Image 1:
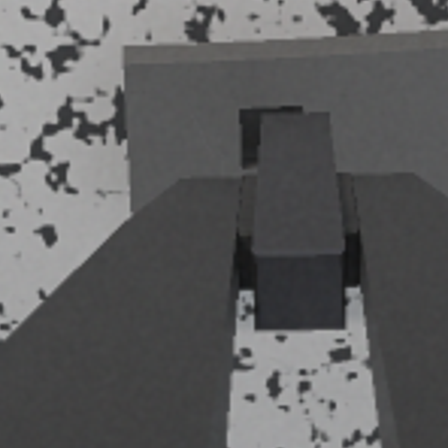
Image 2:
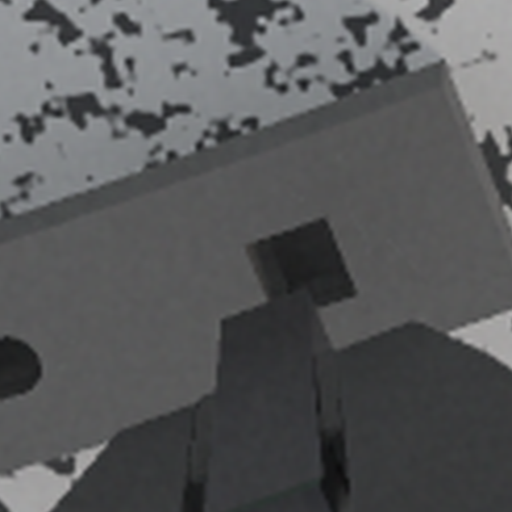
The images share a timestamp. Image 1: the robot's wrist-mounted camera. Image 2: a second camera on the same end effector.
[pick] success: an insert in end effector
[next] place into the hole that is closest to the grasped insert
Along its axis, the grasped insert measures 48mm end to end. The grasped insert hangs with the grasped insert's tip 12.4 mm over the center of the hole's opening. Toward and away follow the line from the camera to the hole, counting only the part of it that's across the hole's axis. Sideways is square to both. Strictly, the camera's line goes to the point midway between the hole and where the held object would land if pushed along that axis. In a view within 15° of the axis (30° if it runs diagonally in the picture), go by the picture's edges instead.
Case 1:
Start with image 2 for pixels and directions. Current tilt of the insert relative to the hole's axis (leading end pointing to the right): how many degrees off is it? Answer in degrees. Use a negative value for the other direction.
-6
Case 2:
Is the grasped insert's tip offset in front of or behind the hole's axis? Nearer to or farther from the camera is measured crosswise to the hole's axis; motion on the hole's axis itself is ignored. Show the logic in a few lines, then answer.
Image 2: leading end at [281, 342], hole at [300, 270]
Image 1: leading end at [296, 143], hole at [272, 137]
Let g be the gap along the axis, d the offset away from image 2's camera, and s the offset to the right in image 2
s ≈ 0.2 mm
In image 2 it looks 7.3 mm out along the axis: 0.35 g + 0.94 d = 7.3
In image 1 it looks 2.0 mm out along the axis: 0.31 g - 0.5 d - 0.81 s = 2.0
Solving: g = 12.2 mm, d = 3.2 mm
Final answer: Behind
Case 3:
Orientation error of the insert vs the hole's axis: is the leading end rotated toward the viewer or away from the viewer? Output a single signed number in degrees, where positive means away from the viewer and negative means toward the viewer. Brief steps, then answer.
Leading end at [281, 342]
30 mm back along its center line: [284, 457]
If it were straight, that would be at [240, 476]
The difference has a component of 30.0 px toward the viewer
At about 10.78 px/mm, that's 30.0 / 10.78 = 2.8 mm
Its tail end leans asin(2.8 / 30) = 5° that way, so its leading end points away from the viewer
Final answer: +5
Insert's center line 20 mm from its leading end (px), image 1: [297, 194]
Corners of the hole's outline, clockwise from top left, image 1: [239, 108], [303, 105], [304, 165], [241, 169]
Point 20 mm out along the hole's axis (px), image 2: [279, 341]
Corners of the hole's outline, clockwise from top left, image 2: [243, 245], [325, 216], [358, 295], [276, 323]
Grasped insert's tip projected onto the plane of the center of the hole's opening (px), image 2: [294, 298]
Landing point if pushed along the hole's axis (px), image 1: [284, 119]
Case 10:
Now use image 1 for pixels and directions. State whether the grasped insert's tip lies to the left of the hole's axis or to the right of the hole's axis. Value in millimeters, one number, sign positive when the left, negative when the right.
-2.7
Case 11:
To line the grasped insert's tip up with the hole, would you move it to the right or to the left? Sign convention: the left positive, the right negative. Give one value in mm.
+2.7
